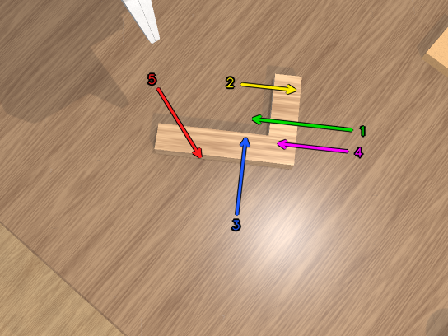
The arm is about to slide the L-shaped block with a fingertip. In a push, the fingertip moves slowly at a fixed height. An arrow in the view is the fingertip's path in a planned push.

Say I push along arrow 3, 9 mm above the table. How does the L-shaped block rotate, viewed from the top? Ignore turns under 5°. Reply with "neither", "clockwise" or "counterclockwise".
neither
